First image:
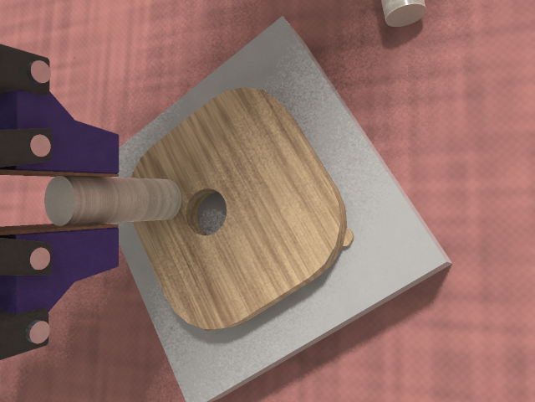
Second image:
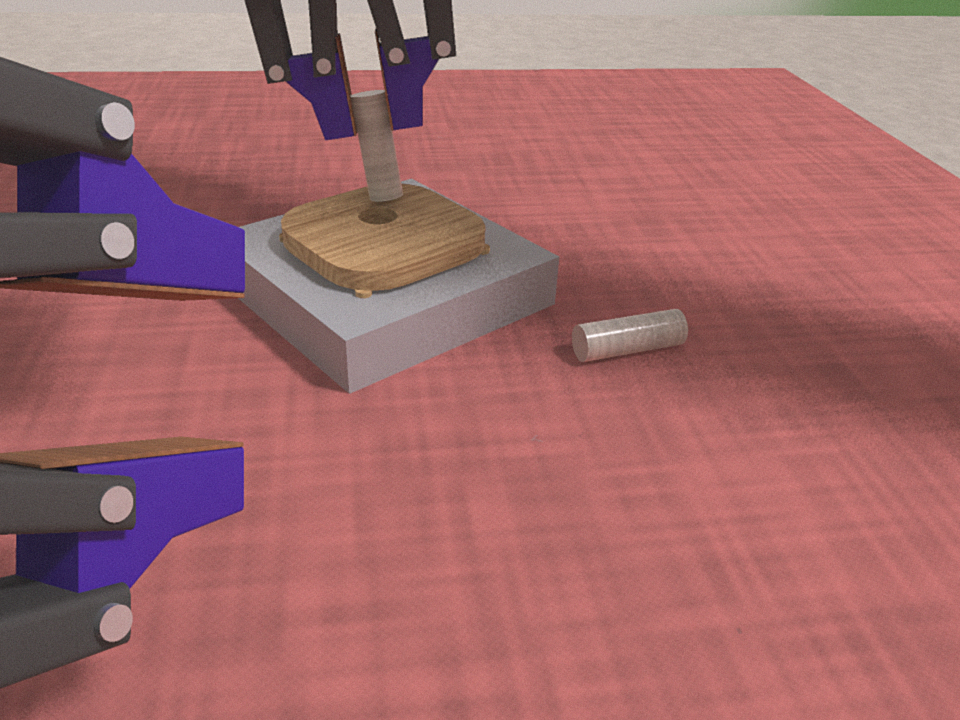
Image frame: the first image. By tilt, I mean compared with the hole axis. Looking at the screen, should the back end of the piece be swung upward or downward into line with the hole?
upward

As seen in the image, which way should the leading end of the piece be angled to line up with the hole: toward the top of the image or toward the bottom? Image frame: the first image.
bottom

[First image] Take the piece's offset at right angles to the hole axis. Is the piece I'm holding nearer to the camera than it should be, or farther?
It's farther than it should be.

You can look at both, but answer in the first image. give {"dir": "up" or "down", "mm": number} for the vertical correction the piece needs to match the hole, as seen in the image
{"dir": "down", "mm": 0.9}

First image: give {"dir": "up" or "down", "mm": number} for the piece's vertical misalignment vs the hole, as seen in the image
{"dir": "up", "mm": 0.9}

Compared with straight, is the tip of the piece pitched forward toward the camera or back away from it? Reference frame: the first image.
The tip is pitched forward toward the camera.

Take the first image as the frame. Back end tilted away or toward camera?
away
